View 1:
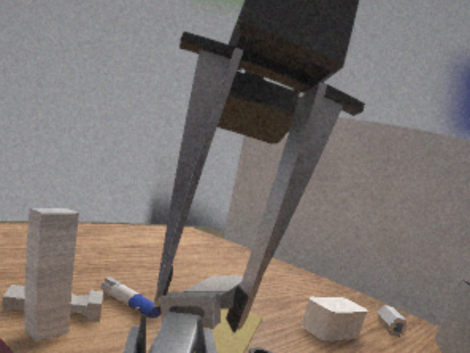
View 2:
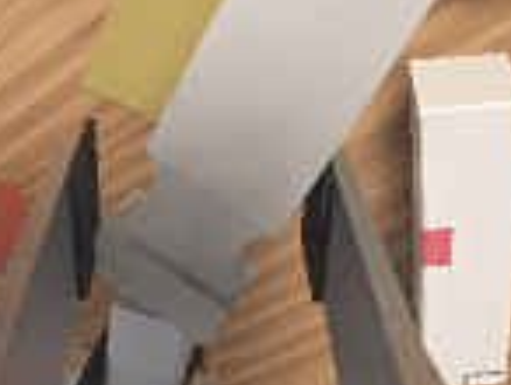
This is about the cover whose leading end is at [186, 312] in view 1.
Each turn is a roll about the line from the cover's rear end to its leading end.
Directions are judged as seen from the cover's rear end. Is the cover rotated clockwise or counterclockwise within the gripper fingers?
Clockwise
